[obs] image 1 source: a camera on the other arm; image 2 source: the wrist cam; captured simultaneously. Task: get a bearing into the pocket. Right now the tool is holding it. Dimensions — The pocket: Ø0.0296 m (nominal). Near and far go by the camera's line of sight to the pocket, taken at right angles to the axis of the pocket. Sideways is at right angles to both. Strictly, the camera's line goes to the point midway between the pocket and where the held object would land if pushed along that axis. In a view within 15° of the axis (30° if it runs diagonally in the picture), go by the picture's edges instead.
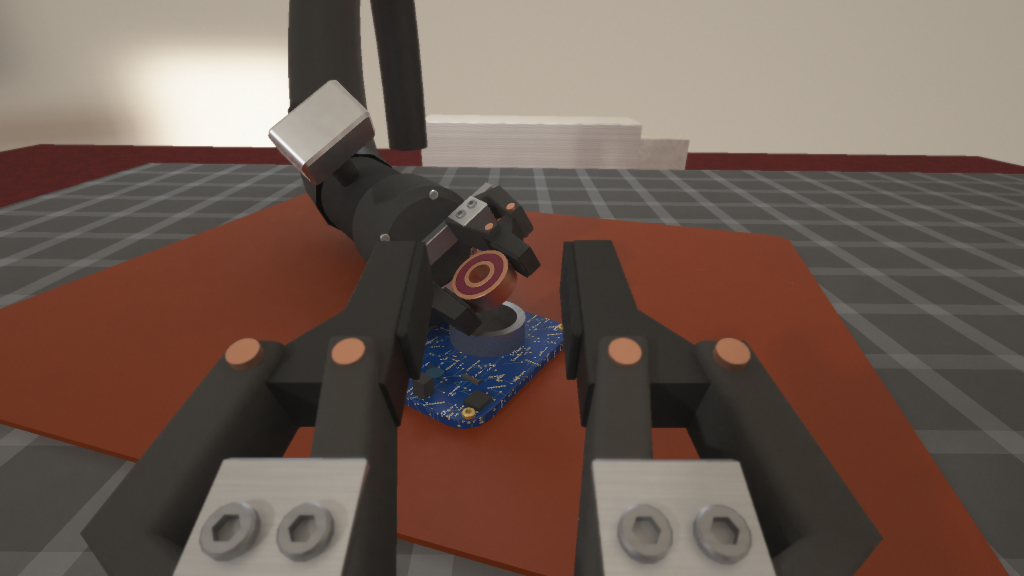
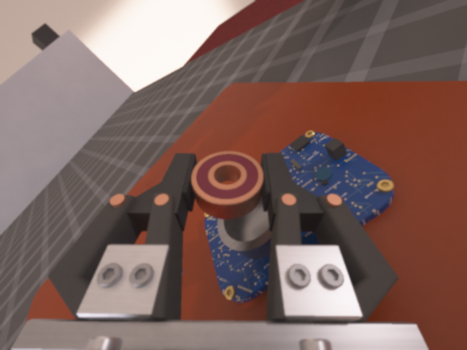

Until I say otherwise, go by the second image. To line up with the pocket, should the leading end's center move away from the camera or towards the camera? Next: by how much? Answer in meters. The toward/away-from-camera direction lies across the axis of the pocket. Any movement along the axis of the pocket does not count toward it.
0.0017 m towards

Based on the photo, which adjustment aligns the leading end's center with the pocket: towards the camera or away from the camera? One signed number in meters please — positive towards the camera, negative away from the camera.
0.0017

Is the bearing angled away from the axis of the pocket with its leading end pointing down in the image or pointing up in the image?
Down

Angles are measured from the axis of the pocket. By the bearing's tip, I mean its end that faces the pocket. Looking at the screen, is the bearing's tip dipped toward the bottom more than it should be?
Yes

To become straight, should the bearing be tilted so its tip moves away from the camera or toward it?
It should be tilted so its tip moves toward the camera.

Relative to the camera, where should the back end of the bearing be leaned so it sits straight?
Away from the camera

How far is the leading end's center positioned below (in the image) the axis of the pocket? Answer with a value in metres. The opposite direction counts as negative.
-0.0013

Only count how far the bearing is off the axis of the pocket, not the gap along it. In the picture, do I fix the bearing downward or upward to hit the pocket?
Fix it downward in the picture.
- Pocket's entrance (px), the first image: (487, 316)
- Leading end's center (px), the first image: (489, 287)
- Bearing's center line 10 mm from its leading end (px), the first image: (479, 274)
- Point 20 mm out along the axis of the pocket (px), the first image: (486, 279)
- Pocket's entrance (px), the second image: (248, 211)
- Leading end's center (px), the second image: (228, 190)
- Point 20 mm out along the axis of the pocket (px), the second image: (224, 190)
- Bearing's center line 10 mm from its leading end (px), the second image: (227, 174)
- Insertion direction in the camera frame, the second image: [0.55, 0.56, 0.62]
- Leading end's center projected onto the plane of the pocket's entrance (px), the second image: (248, 207)
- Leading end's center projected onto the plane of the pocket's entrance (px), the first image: (489, 318)

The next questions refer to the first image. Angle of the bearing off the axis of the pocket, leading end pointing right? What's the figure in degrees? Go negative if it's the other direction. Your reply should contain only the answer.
26

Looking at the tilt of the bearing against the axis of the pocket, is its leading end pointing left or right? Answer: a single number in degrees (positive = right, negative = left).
26
